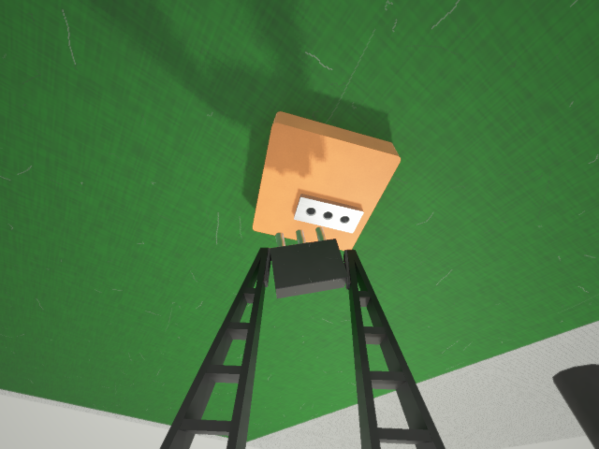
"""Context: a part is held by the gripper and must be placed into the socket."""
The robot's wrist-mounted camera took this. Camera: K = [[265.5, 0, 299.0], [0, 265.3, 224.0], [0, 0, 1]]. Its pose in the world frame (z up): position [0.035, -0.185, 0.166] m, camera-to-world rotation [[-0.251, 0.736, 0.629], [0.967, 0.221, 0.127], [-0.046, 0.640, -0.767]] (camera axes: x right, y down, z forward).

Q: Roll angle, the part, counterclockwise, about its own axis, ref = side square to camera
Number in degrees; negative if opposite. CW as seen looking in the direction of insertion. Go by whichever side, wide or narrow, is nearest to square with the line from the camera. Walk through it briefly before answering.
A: Across its leading end, its midline runs from [275, 235] to [322, 228]
Square to the camera, that would run from [276, 236] to [322, 226]
So it's rolled about 8° clockwise
=> -8

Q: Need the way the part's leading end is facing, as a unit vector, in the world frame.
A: [-0.17, -0.27, -0.95]

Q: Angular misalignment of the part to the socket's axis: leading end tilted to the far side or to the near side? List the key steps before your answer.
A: If it were straight, the part would be seen about 41° from end-on
It's seen about 56° from end-on
Its back end leans 56 - 41 = 15° to the far side, so its leading end points to the near side
=> near side

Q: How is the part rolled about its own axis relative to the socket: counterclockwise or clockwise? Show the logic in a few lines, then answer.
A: Across its leading end, its midline runs from [275, 235] to [322, 228]
Matched to the socket, that would run from [276, 231] to [321, 232]
So it's rolled about 15° counterclockwise
=> counterclockwise

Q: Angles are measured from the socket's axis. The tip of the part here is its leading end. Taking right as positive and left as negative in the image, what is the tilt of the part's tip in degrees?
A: -12°

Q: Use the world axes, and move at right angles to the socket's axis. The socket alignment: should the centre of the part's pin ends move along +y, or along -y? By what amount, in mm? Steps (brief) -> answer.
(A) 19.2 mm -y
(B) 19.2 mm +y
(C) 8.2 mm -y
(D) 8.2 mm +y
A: Move right ≈ 18.1 mm, along [-0.28, 0.96, 0.00]
Move to the far side ≈ 6.4 mm, along [0.96, 0.28, 0.00]
y: 18.1 × 0.96 + 6.4 × 0.28 = 19.2 mm
=> B

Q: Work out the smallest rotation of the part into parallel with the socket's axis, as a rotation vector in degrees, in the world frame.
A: [16, -10, 0]

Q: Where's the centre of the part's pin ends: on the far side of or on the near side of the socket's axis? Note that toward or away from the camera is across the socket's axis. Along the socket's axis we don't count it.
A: near side

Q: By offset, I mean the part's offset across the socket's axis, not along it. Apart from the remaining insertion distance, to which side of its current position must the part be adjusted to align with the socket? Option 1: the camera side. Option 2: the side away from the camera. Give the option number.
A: 2

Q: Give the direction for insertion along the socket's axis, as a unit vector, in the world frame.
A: [0.00, 0.00, -1.00]
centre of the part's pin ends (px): [299, 231]
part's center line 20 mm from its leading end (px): [305, 260]
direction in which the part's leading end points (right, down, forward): [-0.18, -0.79, 0.58]
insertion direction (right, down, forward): [0.05, -0.64, 0.77]
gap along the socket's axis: 23.6 mm
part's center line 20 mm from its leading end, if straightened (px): [297, 256]
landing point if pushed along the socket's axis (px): [301, 208]
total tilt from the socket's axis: 19°
